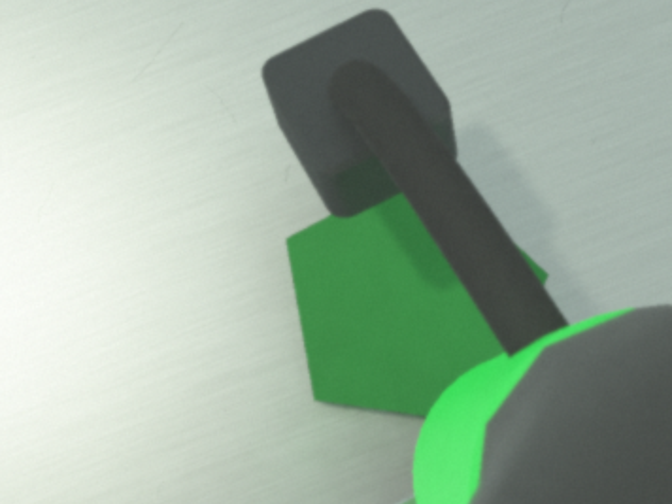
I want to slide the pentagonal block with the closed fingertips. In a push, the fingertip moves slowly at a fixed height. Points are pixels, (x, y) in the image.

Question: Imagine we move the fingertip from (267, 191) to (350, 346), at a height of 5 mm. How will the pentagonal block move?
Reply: It slides, and turns counterclockwise by about 35° (seen from above).
